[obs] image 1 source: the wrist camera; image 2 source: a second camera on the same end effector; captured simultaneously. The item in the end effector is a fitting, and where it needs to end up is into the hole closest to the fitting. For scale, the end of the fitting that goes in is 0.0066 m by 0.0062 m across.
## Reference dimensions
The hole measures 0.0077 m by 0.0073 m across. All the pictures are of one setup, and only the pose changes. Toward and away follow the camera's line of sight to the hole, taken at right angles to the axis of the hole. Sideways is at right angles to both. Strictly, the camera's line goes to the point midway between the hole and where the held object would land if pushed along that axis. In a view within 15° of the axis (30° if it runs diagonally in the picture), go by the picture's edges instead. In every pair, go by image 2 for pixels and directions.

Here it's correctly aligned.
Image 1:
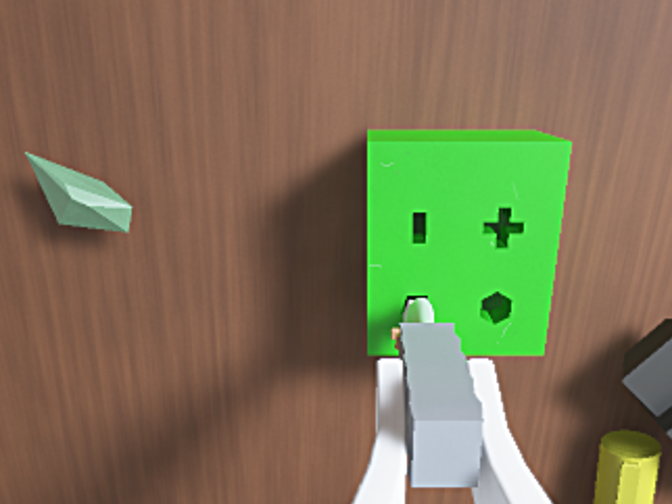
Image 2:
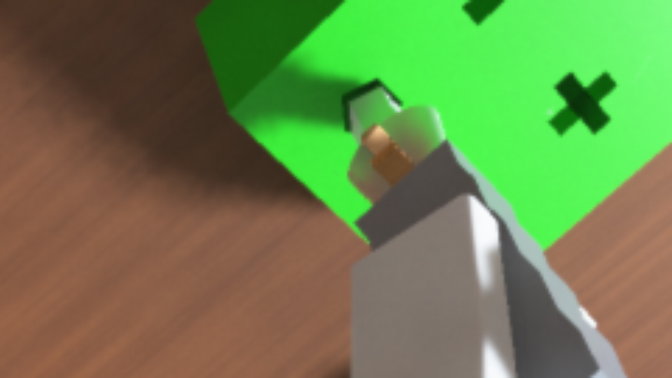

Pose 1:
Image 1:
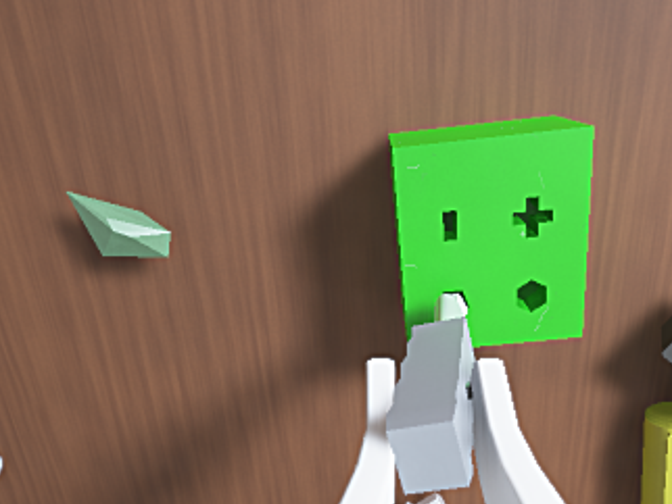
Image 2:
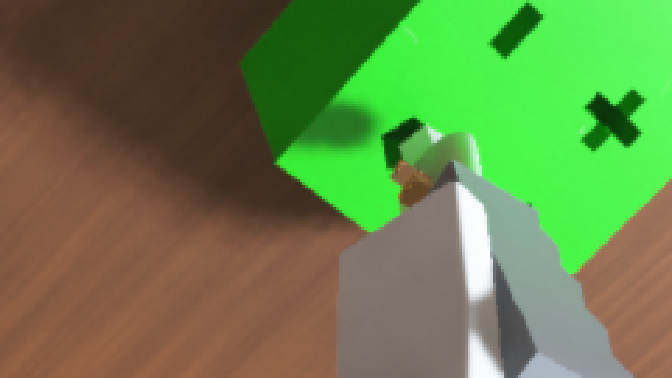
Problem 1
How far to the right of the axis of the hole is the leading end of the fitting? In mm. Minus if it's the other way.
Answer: +1.5
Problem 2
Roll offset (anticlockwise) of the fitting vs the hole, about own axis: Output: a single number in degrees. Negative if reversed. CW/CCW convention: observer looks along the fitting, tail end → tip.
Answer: +10
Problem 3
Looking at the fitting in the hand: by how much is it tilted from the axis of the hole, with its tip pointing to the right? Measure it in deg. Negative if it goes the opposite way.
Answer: +3
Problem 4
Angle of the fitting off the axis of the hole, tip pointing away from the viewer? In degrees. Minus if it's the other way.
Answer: +9
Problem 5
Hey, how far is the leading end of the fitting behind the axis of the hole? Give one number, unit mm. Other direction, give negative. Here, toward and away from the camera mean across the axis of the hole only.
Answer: -1.5
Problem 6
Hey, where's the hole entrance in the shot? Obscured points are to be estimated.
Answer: (409, 145)
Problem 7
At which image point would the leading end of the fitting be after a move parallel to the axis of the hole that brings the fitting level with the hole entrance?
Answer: (413, 130)

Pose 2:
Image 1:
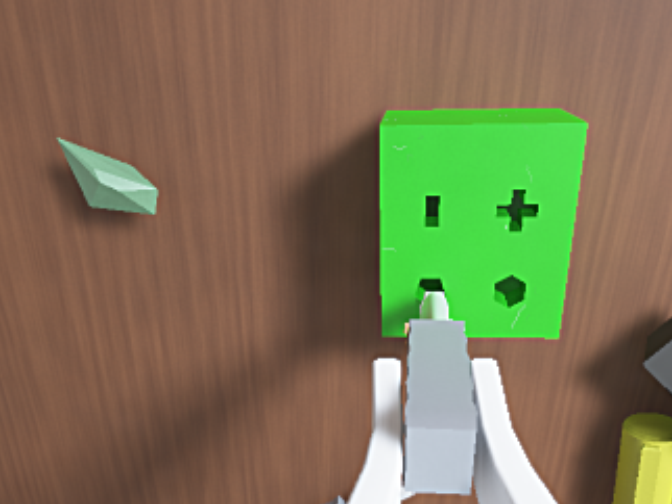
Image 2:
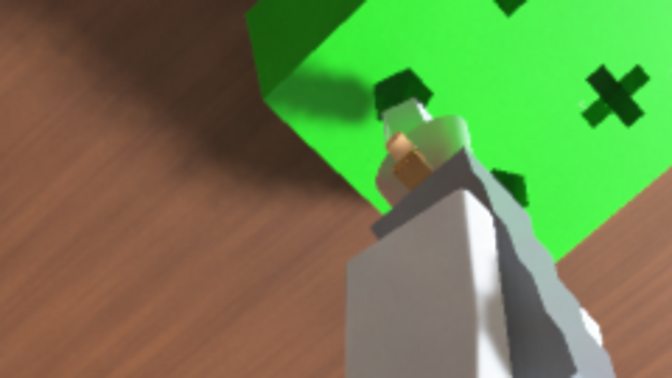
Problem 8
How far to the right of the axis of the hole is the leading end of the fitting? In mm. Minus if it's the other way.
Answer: -0.7
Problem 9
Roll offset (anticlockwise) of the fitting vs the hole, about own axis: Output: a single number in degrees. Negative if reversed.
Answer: -1
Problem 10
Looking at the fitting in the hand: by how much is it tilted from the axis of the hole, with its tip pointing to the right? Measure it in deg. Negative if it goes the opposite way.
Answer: 0
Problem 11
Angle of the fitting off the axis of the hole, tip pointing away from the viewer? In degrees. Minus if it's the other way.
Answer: 0
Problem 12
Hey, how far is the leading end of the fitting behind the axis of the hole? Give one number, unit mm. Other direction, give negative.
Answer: +1.1
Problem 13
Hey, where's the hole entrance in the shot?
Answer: (401, 98)
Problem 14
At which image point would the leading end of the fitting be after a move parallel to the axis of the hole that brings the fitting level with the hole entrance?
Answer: (399, 109)

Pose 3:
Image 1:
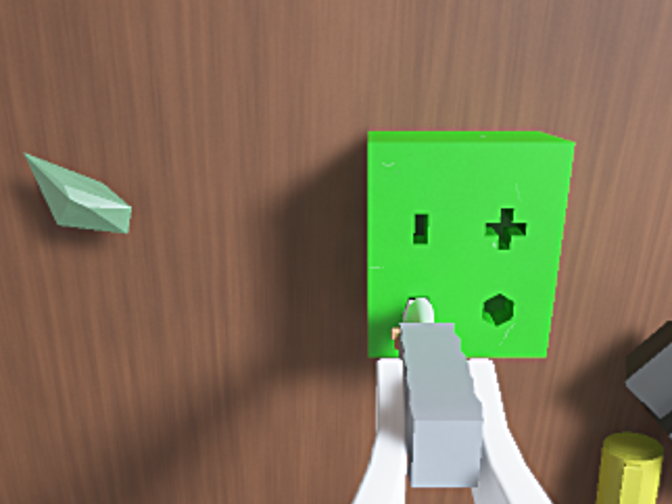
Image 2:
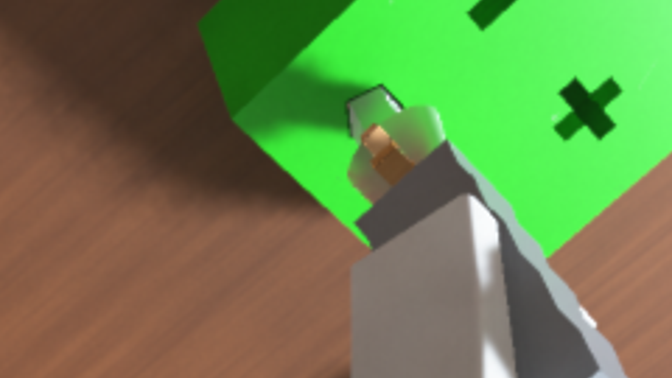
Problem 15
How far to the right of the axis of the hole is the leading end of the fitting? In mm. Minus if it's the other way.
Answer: 0.0
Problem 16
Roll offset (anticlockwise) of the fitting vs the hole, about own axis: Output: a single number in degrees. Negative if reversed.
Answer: 0
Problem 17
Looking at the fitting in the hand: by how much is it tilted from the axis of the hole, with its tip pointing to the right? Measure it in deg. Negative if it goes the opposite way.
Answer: 0
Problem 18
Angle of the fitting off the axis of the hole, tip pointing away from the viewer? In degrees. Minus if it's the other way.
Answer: 0
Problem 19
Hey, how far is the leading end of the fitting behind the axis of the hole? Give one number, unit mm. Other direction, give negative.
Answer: -0.3
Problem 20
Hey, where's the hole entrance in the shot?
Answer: (374, 115)
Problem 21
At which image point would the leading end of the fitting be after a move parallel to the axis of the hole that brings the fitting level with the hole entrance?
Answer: (372, 113)
